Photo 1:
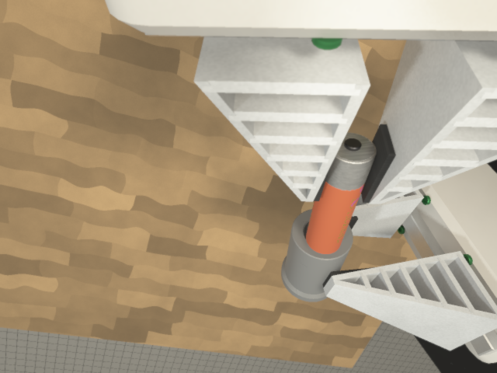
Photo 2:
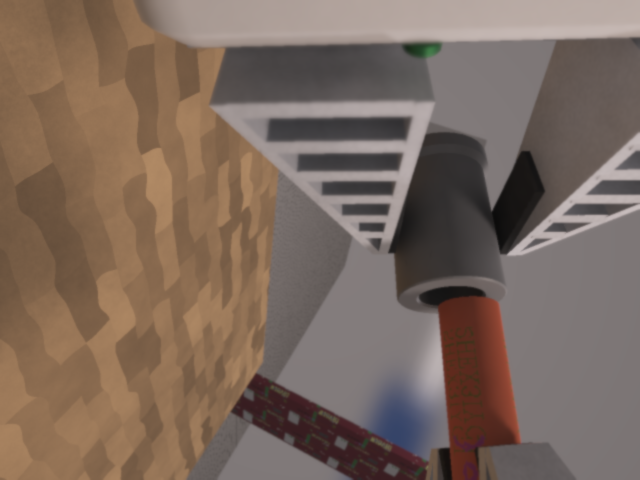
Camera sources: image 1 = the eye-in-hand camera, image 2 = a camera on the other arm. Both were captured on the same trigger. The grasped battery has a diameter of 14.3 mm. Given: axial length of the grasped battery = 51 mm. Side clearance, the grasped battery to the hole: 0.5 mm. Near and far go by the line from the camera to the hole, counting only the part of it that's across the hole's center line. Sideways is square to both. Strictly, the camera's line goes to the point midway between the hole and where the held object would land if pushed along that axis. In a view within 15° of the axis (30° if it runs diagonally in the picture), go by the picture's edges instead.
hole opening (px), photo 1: (322, 232)
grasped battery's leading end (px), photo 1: (323, 239)
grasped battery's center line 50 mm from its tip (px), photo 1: (352, 146)
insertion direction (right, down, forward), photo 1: [0.01, 0.65, 0.76]
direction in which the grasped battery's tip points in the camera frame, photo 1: [0.01, 0.67, 0.74]
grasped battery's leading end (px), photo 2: (467, 305)
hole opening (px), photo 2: (450, 298)
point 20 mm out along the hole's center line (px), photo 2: (461, 382)
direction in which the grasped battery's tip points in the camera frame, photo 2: [0.06, -0.88, 0.47]
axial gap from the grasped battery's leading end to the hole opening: 1.4 mm
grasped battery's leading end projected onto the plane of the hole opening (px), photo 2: (466, 300)
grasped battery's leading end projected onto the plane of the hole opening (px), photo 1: (322, 241)
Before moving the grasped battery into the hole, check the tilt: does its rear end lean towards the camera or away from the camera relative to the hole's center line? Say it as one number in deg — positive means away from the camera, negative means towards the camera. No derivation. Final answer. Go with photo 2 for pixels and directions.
-1
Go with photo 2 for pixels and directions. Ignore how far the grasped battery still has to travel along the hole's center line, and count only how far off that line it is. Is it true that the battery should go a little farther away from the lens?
No
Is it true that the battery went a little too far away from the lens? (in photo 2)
Yes
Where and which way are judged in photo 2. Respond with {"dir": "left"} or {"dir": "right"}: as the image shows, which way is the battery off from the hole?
{"dir": "right"}
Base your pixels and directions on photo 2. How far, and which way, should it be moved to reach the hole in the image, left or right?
3.8 mm left
